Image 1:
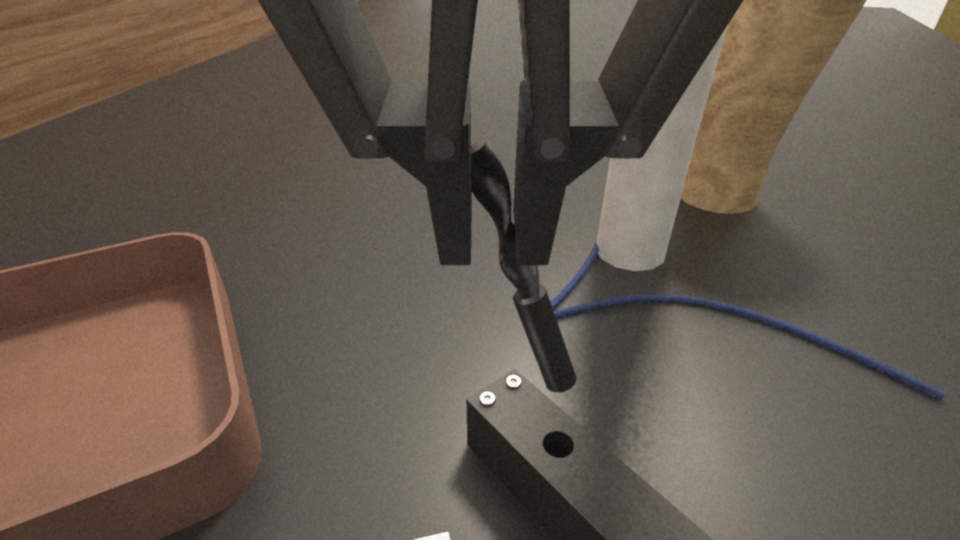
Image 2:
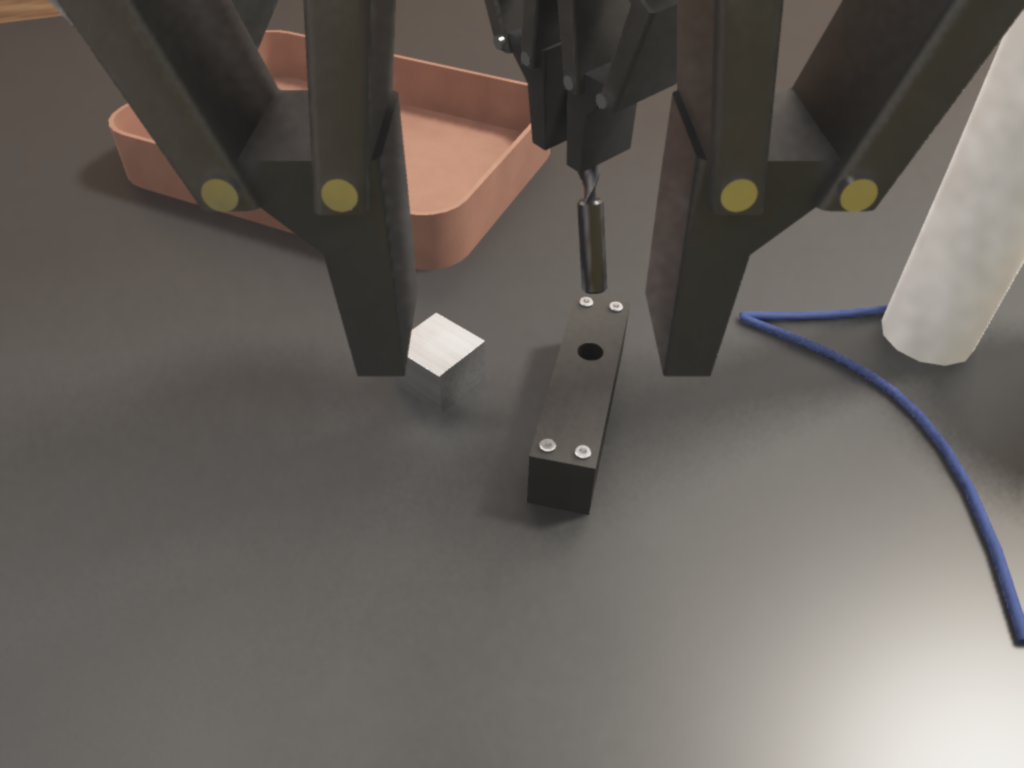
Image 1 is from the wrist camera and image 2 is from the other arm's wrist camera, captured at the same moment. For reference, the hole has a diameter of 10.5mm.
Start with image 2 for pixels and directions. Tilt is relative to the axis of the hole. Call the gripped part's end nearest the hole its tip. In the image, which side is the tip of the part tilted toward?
Right
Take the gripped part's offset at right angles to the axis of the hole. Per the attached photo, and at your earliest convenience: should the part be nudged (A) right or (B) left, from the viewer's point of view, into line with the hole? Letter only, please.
A
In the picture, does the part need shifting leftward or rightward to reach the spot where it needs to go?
It needs shifting rightward.
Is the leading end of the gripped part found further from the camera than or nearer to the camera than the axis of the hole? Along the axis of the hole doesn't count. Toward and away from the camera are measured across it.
further
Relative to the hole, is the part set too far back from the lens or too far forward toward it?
Too far back from the lens, 1.1 mm.
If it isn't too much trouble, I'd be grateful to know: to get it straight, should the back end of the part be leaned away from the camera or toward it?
Toward
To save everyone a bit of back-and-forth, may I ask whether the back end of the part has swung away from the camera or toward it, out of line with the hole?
Away
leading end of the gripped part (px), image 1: (561, 383)
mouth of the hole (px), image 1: (558, 444)
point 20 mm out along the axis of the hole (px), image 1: (563, 405)
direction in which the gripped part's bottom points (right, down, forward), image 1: [0.34, 0.83, 0.45]
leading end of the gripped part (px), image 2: (594, 290)
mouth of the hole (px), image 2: (590, 351)
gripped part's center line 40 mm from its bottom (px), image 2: (589, 183)
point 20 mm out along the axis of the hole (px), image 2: (594, 313)
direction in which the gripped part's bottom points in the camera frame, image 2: [0.09, 0.90, 0.42]
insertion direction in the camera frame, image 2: [-0.02, 0.70, 0.71]
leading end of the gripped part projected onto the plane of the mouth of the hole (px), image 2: (588, 349)
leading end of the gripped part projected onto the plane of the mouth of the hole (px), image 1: (553, 443)
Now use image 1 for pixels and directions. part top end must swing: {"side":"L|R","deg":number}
{"side":"R","deg":21}
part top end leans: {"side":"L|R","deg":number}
{"side":"L","deg":21}
